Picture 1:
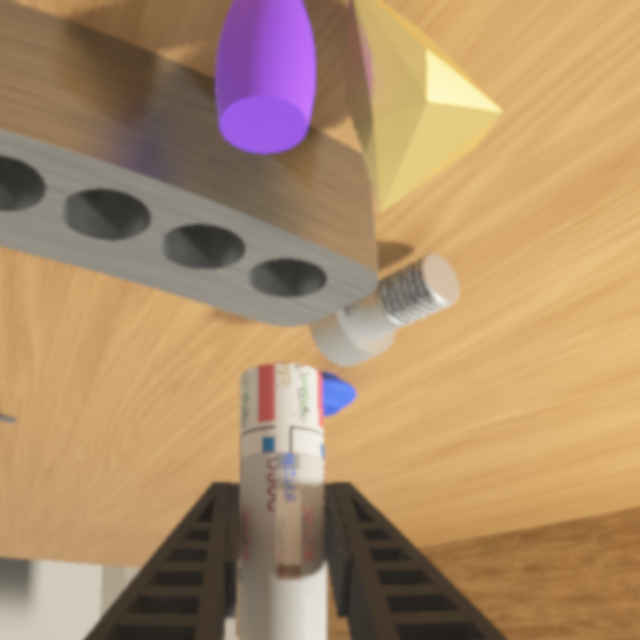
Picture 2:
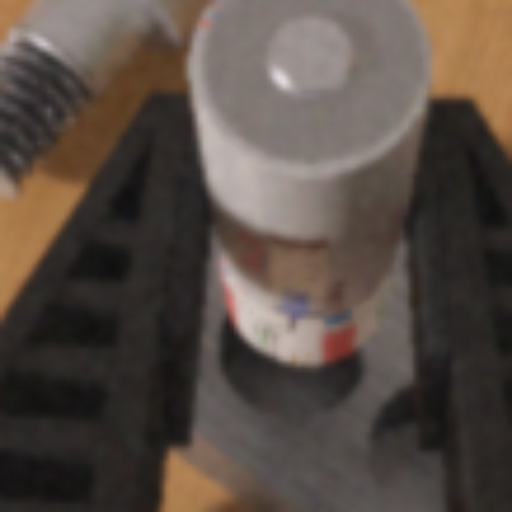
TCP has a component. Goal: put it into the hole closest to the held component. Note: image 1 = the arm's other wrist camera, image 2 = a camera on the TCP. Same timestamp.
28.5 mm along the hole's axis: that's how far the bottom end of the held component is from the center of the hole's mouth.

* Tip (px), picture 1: [280, 377]
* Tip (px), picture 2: [308, 285]
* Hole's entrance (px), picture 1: [287, 279]
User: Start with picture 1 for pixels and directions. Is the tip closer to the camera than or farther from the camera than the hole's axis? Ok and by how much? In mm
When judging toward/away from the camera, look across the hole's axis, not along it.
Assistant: 1.2 mm farther
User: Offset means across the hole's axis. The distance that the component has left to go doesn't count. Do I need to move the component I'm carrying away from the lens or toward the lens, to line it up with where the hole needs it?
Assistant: I need to move it toward the lens.
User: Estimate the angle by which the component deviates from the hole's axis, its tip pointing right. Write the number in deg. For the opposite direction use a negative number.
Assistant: -1.7
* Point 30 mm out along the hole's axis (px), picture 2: [299, 292]
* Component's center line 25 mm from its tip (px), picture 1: [281, 471]
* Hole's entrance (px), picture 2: [293, 346]
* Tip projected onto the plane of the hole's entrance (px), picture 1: [282, 281]
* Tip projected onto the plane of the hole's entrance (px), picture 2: [301, 338]
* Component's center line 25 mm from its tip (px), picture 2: [309, 224]
